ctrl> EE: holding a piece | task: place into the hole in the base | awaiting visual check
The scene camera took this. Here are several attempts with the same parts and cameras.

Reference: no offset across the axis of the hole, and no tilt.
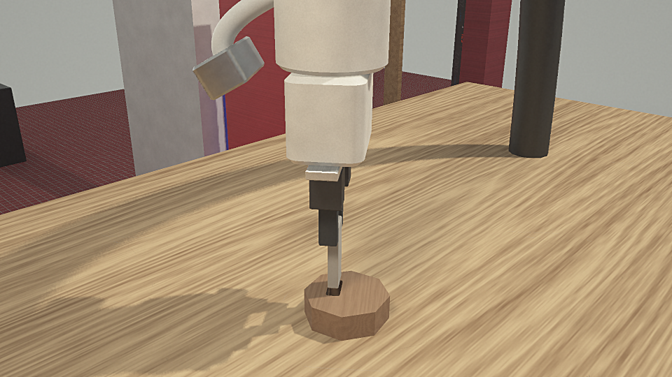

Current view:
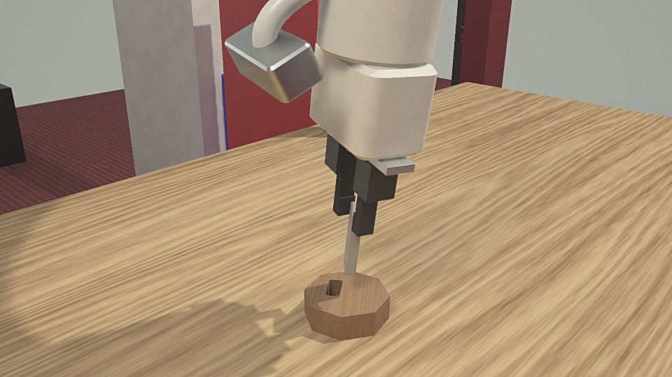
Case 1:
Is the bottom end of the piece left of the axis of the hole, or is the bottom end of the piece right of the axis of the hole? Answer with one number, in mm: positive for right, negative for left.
10.8
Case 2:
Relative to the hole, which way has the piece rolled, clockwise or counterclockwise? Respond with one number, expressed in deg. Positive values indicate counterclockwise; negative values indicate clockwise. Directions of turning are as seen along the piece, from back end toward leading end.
9
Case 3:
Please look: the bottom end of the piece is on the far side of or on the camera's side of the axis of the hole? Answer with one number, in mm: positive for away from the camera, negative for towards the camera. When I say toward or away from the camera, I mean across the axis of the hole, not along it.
-0.7
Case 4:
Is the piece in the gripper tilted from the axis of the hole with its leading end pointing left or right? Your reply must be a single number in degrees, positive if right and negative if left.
-5
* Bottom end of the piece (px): (349, 268)
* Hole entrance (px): (334, 287)
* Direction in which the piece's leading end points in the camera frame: [-0.10, 0.88, 0.46]

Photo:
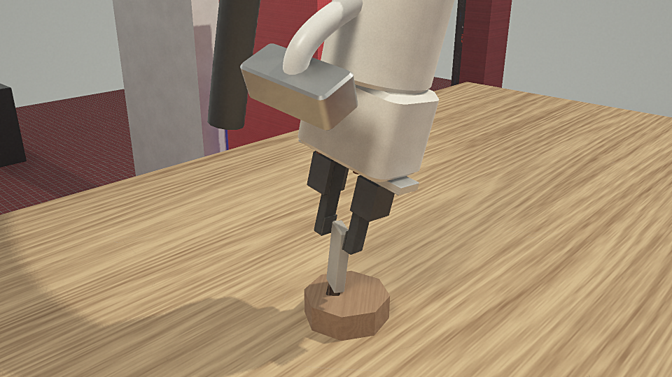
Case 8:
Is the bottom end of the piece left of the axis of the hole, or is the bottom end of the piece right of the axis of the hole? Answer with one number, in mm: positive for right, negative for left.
0.4
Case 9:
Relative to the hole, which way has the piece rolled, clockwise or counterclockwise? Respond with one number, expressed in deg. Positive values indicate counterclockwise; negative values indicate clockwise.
26
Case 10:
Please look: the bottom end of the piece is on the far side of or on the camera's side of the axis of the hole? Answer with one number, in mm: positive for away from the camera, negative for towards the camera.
0.0
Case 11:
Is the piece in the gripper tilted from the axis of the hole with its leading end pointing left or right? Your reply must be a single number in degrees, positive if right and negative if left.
-5
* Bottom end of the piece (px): (335, 286)
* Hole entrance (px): (334, 287)
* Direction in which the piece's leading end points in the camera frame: [-0.10, 0.90, 0.42]

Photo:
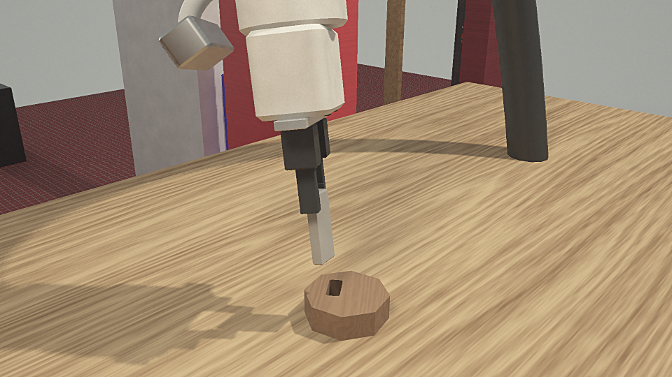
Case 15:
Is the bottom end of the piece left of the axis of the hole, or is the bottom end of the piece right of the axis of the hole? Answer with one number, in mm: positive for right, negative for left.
-7.6
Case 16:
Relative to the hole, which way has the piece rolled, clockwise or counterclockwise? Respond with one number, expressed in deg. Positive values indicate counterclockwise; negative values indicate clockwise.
-19
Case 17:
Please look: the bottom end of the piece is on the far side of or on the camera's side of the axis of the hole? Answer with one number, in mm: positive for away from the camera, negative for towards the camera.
-10.0
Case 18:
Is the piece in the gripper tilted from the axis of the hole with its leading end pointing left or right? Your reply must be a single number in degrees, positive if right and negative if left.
6
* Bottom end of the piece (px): (324, 260)
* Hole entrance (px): (334, 287)
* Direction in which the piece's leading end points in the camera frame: [0.10, 0.97, 0.20]

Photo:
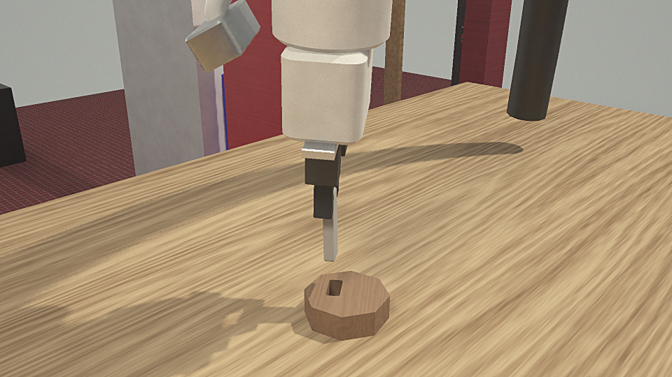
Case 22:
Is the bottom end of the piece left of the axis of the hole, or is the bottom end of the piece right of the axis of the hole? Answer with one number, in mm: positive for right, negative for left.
-2.6
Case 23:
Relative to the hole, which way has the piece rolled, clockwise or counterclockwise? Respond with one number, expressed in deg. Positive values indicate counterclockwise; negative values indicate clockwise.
0
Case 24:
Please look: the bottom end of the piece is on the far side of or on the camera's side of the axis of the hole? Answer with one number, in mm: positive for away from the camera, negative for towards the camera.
0.3
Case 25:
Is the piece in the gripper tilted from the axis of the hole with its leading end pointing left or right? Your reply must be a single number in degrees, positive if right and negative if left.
2
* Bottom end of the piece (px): (331, 257)
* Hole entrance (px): (334, 287)
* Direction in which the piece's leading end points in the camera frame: [0.02, 0.97, 0.25]

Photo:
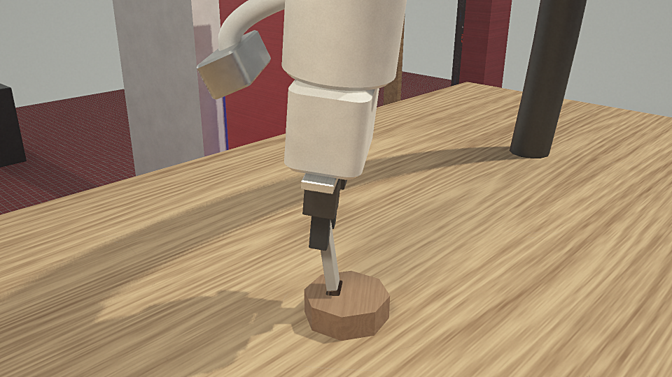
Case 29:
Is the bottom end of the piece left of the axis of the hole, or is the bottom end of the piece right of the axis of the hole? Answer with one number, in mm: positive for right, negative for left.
-0.7
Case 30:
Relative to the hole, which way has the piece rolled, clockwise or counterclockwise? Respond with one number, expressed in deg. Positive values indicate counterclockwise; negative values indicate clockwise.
2
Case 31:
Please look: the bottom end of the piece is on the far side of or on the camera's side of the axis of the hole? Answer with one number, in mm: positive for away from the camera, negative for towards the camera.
-4.2
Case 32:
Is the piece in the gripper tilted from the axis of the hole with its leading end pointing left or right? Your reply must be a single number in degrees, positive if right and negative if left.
8
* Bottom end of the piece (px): (333, 286)
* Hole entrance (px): (334, 287)
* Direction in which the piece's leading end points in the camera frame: [0.14, 0.96, 0.24]

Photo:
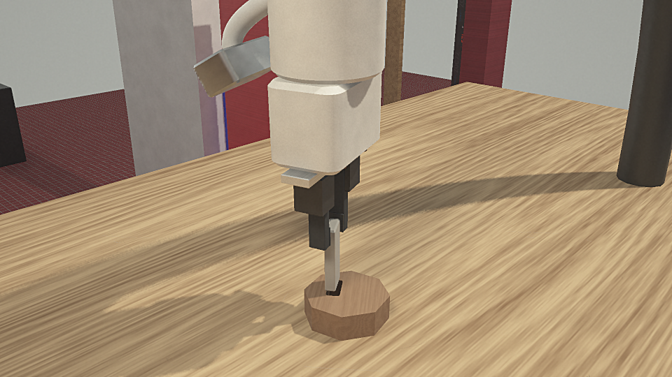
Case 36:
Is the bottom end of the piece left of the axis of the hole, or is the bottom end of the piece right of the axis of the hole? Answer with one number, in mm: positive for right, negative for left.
-1.5
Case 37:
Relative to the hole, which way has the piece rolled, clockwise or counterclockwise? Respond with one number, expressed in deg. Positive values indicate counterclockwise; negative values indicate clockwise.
-3
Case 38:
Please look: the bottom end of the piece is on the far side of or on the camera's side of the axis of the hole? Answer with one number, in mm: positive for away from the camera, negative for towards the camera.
1.1
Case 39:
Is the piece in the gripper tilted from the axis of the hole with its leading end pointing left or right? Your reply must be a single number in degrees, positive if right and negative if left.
1
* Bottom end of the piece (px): (332, 284)
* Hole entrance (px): (334, 287)
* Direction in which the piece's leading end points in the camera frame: [0.00, 0.91, 0.42]

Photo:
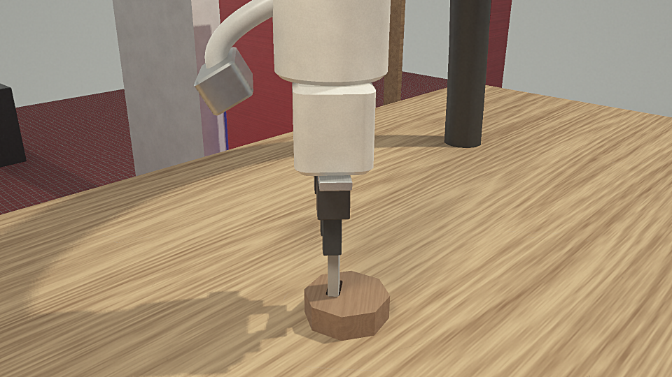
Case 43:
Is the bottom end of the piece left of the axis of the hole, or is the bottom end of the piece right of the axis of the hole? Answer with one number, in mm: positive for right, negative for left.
-0.4
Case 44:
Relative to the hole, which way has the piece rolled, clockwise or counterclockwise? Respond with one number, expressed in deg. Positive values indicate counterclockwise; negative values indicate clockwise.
4
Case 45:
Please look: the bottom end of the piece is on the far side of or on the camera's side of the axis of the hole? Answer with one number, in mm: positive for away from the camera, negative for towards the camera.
-4.1
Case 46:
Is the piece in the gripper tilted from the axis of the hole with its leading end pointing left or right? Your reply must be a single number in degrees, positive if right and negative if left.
0
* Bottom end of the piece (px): (333, 290)
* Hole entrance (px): (334, 287)
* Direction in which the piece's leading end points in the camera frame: [-0.01, 0.92, 0.39]
